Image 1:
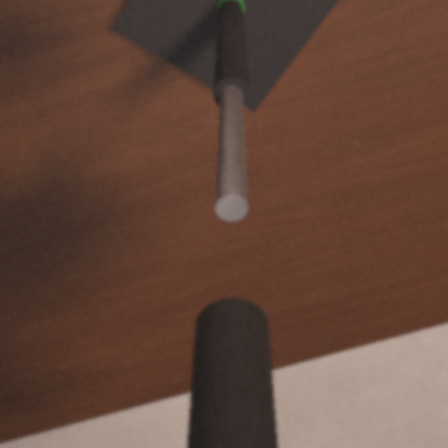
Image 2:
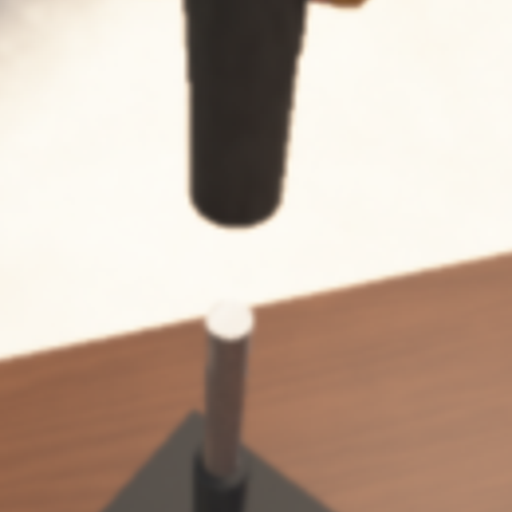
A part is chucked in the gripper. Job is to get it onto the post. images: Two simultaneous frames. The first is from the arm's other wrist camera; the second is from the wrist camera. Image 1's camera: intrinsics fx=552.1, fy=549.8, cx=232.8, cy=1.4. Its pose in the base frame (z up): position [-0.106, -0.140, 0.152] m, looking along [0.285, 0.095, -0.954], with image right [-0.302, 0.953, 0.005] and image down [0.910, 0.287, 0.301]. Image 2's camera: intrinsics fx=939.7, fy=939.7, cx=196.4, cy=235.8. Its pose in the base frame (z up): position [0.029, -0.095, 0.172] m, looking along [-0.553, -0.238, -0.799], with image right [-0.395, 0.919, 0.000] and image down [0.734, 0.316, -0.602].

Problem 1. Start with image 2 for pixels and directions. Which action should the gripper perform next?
It's lined up and straight, so slide it straight on.
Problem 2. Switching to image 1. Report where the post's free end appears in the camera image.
(231, 207)
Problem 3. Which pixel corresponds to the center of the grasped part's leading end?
(232, 325)
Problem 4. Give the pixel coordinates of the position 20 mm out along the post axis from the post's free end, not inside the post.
(231, 287)
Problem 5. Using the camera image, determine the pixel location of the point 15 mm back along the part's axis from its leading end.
(232, 427)
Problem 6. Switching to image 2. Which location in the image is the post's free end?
(229, 318)
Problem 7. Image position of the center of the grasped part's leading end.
(235, 193)
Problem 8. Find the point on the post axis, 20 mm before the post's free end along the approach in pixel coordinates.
(233, 231)
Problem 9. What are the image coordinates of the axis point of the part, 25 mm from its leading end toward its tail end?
(244, 26)
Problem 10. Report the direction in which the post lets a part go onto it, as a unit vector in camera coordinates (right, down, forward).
[0.00, 0.60, 0.80]
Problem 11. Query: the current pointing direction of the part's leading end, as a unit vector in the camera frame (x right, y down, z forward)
[0.00, 0.60, 0.80]
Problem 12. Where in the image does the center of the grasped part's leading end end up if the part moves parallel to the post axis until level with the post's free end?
(229, 318)
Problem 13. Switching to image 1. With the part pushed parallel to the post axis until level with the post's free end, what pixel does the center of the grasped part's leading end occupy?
(231, 207)
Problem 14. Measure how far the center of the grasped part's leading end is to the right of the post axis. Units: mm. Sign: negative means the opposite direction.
0.0
